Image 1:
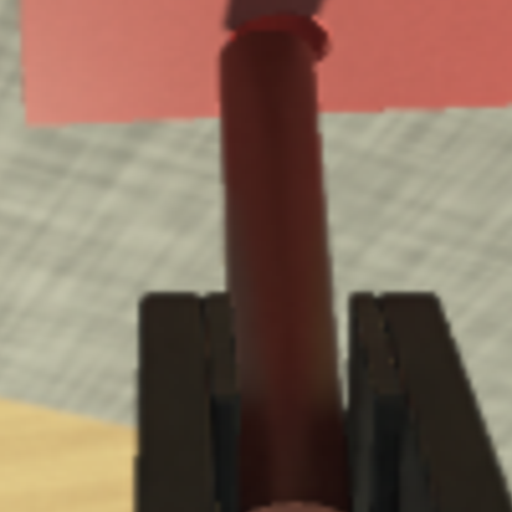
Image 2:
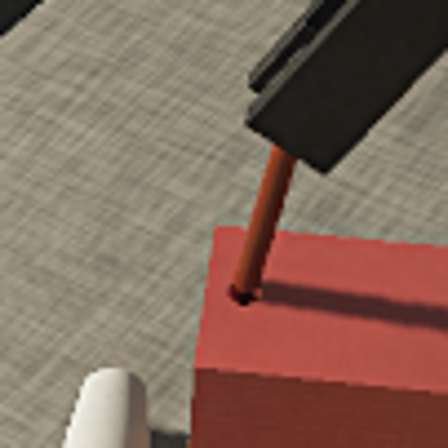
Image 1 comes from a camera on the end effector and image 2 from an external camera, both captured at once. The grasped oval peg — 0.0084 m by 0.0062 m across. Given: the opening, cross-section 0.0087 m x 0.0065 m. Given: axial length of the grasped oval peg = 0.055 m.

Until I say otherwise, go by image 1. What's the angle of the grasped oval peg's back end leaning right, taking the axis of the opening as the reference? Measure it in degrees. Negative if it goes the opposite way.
-3
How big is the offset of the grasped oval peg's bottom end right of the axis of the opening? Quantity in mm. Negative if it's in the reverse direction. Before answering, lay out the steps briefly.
Leading end at (266, 60), opening at (278, 44)
Gap along the axis ≈ 1.8 mm
Pushed straight in, it lands at (264, 45)
Its miss has a component of 14.4 px left
Scale that way ≈ 11.56 px/mm
Offset = 14.4 / 11.56 = 1.2 mm
Final answer: -1.2
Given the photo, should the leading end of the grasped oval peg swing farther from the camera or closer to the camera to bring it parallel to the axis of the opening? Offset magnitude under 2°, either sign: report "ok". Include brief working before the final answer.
If it were straight, the grasped oval peg would be seen about 47° from end-on
It's seen about 36° from end-on
Its back end leans 47 - 36 = 11° closer to the camera, so its leading end points farther from the camera
Final answer: Closer
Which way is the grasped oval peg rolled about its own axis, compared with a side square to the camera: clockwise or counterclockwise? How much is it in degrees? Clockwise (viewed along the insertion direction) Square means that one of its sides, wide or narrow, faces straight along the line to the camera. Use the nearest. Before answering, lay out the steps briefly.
Across its leading end, its midline runs from (218, 60) to (314, 60)
Square to the camera, that would run from (218, 63) to (314, 57)
So it's rolled about 5° clockwise
Final answer: Clockwise, 5°
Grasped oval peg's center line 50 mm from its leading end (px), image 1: (290, 482)
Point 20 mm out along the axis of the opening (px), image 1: (306, 222)
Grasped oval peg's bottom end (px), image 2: (245, 282)
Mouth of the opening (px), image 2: (245, 291)
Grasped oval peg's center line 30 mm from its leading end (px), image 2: (277, 176)
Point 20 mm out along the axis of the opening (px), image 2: (249, 224)
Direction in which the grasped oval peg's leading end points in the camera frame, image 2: [-0.16, 0.78, 0.60]
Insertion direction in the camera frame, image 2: [0.03, 0.76, 0.65]
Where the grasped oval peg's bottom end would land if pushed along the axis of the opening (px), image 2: (245, 287)
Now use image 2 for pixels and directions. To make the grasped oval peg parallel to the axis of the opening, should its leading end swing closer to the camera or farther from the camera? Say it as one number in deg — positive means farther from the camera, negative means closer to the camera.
5
